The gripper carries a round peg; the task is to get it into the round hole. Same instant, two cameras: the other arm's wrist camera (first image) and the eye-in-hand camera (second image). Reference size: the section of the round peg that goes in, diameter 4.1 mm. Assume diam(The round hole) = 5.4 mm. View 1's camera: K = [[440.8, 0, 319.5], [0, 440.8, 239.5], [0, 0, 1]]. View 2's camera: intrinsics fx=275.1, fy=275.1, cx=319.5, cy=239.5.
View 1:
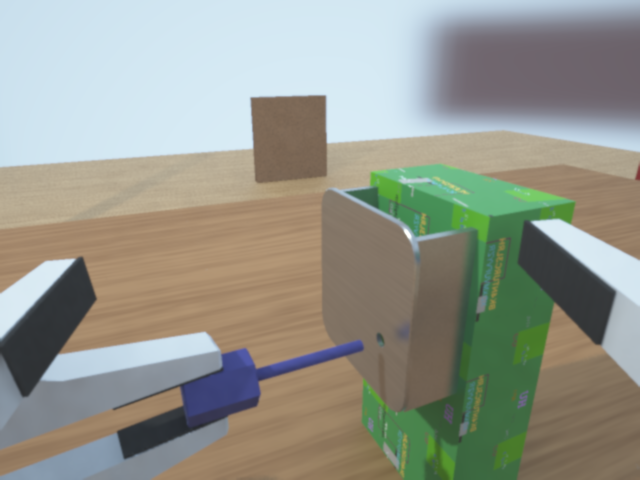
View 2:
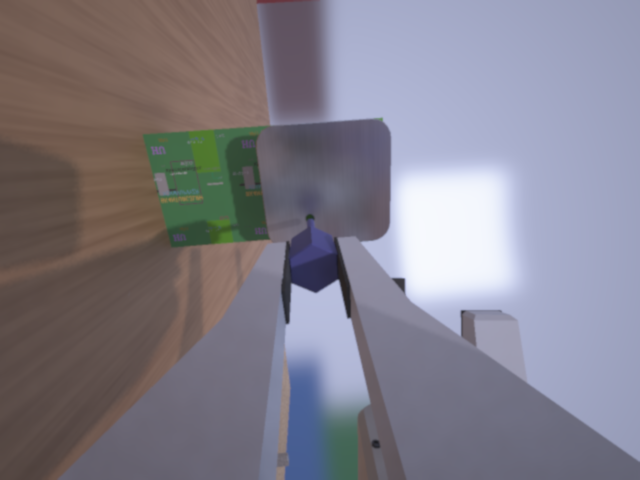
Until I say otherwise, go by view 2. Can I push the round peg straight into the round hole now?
Yes. It's lined up and straight, so slide it straight in.
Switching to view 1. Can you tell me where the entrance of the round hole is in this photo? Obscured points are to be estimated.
(380, 339)
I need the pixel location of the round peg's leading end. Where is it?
(360, 345)
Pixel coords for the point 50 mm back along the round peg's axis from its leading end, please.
(220, 385)
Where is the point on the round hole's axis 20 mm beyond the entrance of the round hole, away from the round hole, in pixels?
(330, 354)
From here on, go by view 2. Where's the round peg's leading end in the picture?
(310, 222)
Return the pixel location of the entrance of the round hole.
(310, 218)
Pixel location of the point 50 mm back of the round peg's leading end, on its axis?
(313, 256)
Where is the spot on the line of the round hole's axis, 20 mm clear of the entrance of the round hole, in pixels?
(310, 228)
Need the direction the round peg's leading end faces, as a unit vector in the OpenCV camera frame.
[-0.05, -0.32, 0.95]
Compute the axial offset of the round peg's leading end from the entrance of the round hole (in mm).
8.1 mm
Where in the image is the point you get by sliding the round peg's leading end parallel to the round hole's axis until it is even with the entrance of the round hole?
(310, 218)
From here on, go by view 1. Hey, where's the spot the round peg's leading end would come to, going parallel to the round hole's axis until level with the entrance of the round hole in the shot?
(380, 339)
